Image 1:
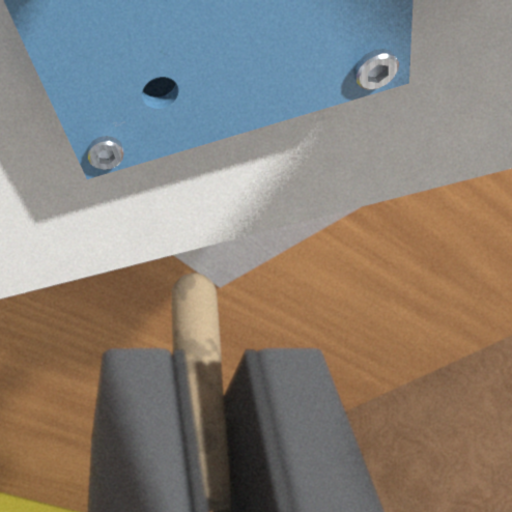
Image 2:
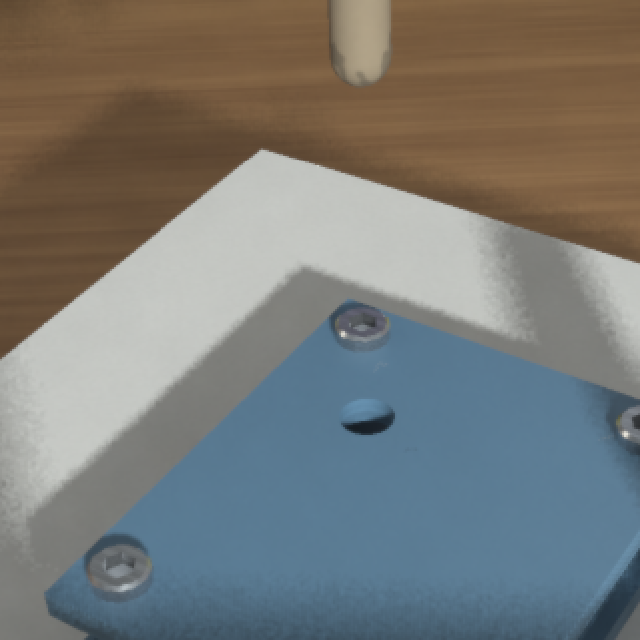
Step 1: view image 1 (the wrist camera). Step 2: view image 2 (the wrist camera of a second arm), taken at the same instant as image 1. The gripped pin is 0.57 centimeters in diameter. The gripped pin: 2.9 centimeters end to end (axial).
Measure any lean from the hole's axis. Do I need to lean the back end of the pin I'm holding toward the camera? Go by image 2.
Yes.

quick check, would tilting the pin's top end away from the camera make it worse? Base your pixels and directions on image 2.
yes

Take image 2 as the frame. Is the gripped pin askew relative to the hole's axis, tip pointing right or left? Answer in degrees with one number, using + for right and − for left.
0
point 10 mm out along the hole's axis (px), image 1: [167, 129]
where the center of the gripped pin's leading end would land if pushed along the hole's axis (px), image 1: [159, 92]
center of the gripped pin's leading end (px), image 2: [361, 84]
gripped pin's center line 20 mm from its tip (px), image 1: [199, 421]
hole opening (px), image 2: [366, 416]
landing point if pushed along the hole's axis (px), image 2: [368, 416]
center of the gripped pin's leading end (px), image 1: [192, 276]
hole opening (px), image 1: [160, 92]
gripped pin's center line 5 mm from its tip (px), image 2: [360, 31]
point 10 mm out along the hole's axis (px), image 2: [365, 345]
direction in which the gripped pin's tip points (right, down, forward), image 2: [0.04, 0.82, 0.57]
